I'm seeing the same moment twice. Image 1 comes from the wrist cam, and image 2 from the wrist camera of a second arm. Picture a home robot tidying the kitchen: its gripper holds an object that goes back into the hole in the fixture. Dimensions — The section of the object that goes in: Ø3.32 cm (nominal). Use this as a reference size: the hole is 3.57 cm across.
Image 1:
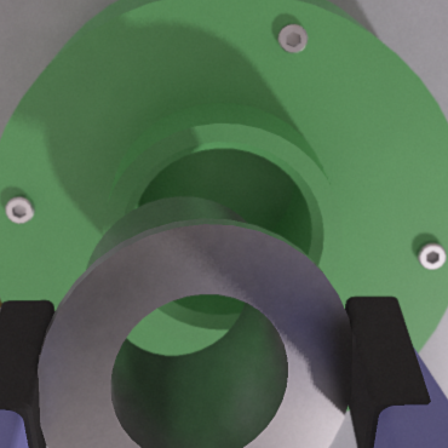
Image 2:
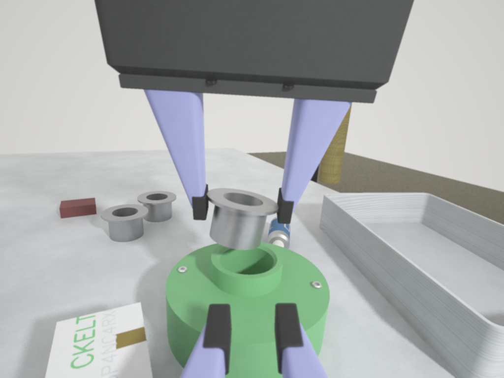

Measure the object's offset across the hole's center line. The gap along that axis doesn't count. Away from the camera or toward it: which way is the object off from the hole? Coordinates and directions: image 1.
away

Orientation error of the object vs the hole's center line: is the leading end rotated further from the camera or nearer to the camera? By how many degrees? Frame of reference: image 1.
Further, 4 deg

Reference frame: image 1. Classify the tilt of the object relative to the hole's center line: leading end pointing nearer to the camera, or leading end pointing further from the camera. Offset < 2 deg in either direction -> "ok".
Further

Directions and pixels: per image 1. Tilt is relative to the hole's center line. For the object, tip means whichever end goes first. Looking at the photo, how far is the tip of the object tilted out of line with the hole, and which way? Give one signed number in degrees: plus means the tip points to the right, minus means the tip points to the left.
-8°

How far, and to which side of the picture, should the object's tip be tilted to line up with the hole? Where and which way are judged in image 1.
8° to the right

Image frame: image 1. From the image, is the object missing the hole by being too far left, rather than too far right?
Yes

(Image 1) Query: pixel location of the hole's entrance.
(222, 238)

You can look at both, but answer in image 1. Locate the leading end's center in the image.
(178, 288)

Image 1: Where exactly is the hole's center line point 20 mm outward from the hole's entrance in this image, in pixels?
(227, 297)

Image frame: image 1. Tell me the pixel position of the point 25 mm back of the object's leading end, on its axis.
(200, 375)

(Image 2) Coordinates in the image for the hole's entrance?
(247, 256)

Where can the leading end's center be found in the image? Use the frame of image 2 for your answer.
(235, 237)

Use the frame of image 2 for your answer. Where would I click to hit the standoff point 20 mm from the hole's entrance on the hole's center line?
(248, 229)

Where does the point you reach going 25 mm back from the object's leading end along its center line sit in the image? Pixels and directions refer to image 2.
(243, 200)

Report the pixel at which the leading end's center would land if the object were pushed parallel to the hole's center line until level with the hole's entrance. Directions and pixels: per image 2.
(234, 257)

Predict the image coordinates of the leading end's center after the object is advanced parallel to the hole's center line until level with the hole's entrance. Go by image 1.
(180, 246)
